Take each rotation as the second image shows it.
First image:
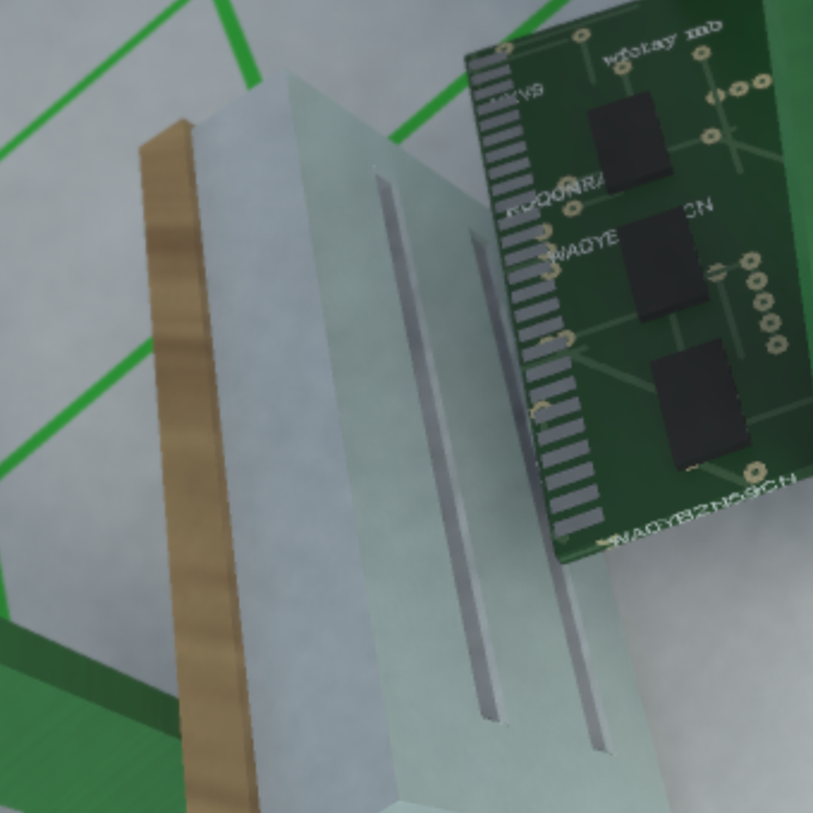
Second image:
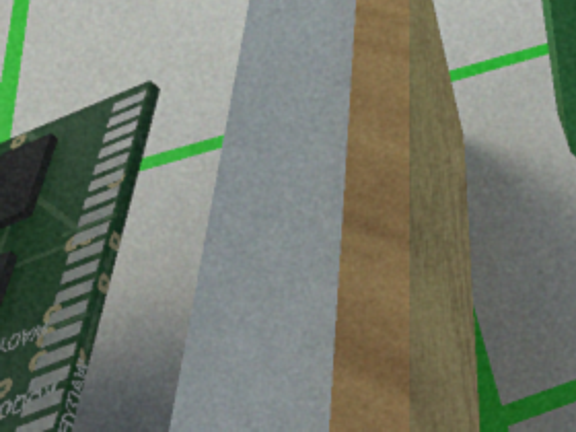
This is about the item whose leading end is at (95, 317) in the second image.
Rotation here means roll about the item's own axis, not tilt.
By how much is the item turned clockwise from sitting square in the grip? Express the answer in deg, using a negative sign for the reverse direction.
2
